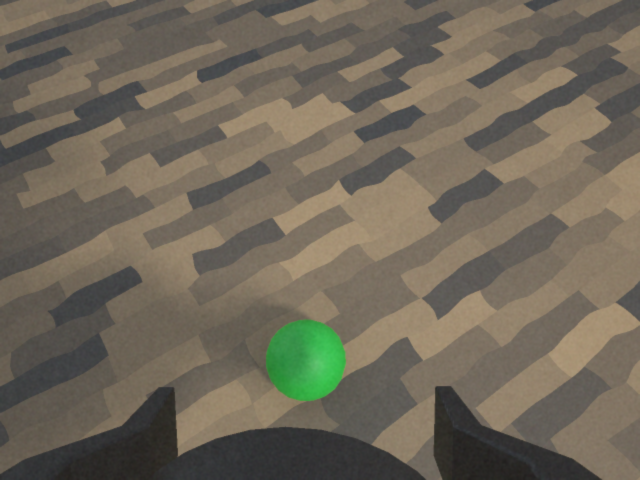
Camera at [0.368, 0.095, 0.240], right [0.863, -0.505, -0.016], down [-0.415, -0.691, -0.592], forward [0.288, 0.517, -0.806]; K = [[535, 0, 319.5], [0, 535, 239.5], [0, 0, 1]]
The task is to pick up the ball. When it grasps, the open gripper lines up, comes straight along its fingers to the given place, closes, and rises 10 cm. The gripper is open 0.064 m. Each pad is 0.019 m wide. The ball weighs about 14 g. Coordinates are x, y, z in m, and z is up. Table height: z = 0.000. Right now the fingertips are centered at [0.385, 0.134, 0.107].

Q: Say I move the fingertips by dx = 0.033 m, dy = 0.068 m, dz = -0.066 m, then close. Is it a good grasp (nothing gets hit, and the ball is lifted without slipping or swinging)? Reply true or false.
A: false

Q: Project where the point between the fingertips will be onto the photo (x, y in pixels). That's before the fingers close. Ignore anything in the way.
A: [300, 295]

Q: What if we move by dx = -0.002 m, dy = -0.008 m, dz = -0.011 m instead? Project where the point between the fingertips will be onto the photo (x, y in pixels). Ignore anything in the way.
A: [315, 466]

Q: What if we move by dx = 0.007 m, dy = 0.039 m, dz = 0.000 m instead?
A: [259, 292]
